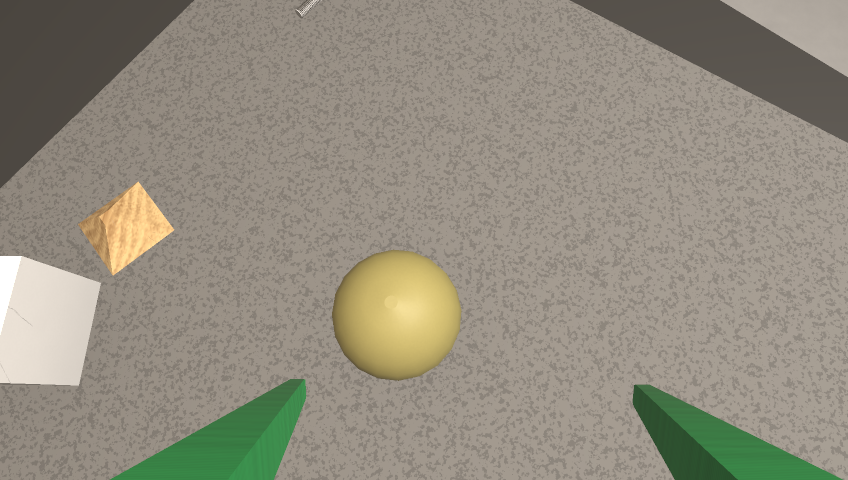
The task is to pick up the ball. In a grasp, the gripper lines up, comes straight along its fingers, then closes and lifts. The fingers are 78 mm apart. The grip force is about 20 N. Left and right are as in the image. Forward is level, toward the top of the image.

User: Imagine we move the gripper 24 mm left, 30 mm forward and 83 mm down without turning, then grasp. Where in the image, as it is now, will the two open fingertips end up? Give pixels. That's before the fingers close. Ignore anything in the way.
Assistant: (305, 317) and (491, 320)

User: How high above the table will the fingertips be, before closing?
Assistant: 33 mm

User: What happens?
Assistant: It's held firmly, and lifts cleanly.

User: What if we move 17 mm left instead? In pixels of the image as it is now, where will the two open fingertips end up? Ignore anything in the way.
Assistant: (235, 387) and (560, 393)

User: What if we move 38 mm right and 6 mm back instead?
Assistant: (463, 415) and (802, 421)
